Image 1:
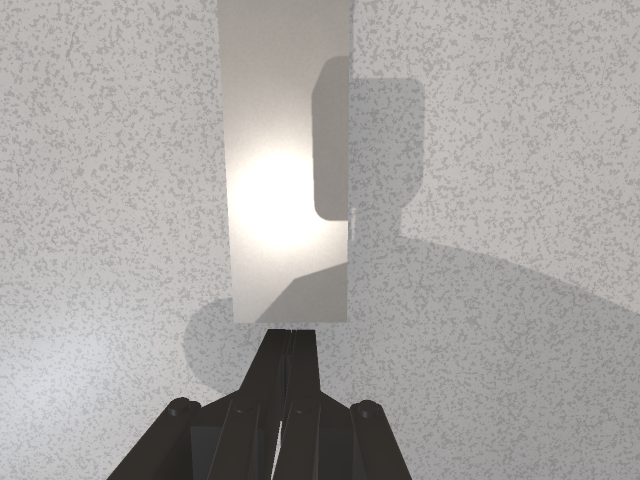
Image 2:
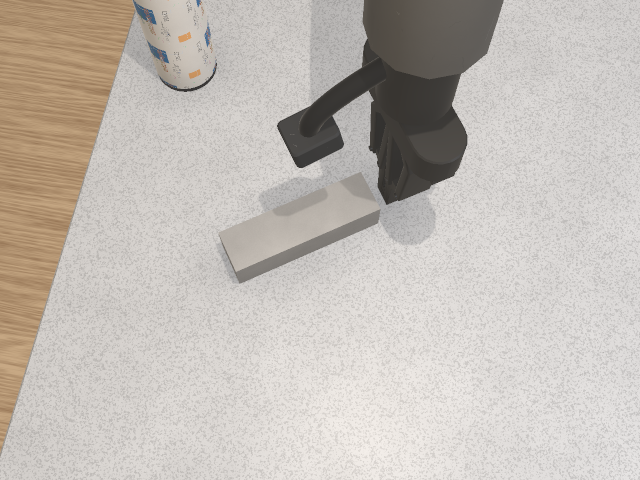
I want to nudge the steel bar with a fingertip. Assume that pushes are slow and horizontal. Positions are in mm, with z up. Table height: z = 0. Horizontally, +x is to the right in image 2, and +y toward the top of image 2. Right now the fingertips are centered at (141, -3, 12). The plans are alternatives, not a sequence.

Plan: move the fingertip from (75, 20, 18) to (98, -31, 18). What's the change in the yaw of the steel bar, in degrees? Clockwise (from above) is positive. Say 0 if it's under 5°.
30

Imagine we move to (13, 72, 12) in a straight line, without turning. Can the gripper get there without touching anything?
No.

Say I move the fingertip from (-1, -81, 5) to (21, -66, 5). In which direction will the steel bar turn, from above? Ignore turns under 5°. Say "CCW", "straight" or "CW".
straight

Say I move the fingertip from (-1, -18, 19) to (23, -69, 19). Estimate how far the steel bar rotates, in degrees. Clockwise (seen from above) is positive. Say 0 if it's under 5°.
-29

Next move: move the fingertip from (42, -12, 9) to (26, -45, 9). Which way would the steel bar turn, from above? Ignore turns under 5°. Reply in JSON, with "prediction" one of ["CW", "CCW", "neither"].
{"prediction": "CCW"}

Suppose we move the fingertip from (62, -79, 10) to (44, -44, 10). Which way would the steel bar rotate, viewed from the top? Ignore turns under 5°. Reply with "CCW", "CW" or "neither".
CW

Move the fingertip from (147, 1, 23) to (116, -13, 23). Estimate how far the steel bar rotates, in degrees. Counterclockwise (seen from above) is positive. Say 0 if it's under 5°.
0

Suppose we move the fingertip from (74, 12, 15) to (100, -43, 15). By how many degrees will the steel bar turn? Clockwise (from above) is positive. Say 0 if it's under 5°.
40
